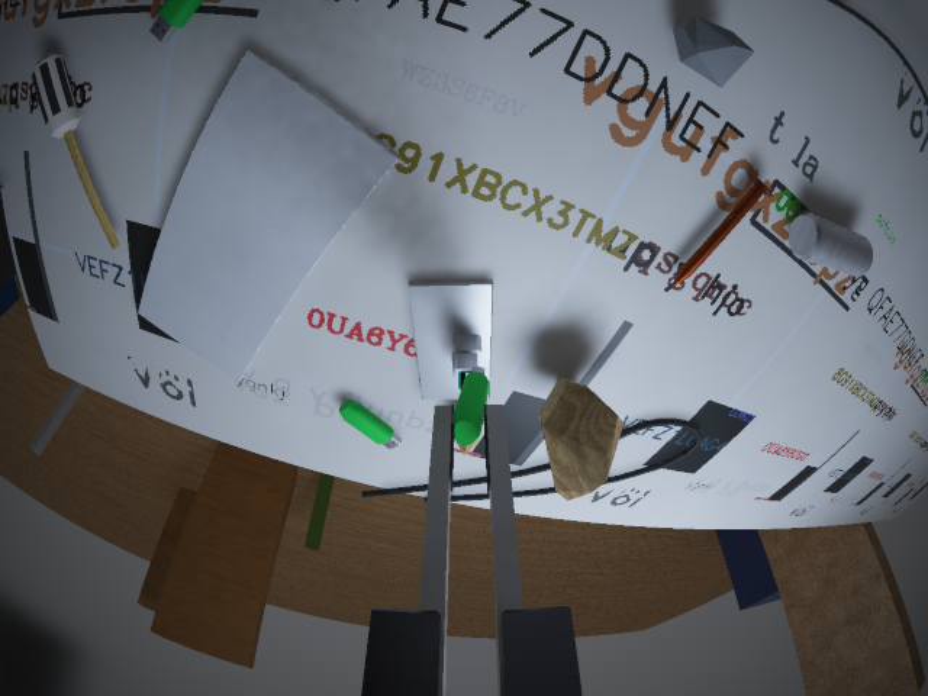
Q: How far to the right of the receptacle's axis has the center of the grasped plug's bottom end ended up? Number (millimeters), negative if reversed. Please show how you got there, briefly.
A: Tip at (479, 377), receptacle at (467, 380)
Gap along the axis ≈ 3.5 mm
Pushed straight in, it lands at (478, 371)
Its miss has a component of 11.9 px right
Scale that way ≈ 2.27 px/mm
Offset = 11.9 / 2.27 = 5.2 mm
=> +5.2
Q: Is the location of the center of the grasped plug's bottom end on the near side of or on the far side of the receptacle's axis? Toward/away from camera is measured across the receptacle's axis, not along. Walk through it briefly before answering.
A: Tip at (479, 377), receptacle at (467, 380)
Gap along the axis ≈ 3.5 mm
Pushed straight in, it lands at (478, 371)
Its miss has a component of 8.6 px to the near side
Scale that way ≈ 1.65 px/mm
Offset = 8.6 / 1.65 = 5.2 mm
=> near side
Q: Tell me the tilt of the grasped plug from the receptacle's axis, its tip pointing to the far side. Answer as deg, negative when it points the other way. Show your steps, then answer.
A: If it were straight, the grasped plug would be seen about 44° from end-on
It's seen about 27° from end-on
Its rear end leans 44 - 27 = 17° to the near side, so its tip points to the far side
=> +17
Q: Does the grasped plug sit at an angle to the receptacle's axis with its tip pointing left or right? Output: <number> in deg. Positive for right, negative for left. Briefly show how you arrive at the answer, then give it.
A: Tip at (479, 377)
30 mm back along its center line: (469, 413)
If it were straight, that would be at (481, 432)
The difference has a component of 10.9 px left
At about 2.7 px/mm, that's 10.9 / 2.7 = 4.0 mm
Its rear end leans asin(4.0 / 30) = 8° that way, so its tip points right
=> +8
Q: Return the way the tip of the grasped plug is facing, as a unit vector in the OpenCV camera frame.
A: [0.14, -0.37, 0.92]
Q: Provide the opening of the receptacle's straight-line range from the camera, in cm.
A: 18.0 cm
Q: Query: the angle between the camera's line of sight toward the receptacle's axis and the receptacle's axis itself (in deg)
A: 44
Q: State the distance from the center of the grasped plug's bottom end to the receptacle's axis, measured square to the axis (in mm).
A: 7.4
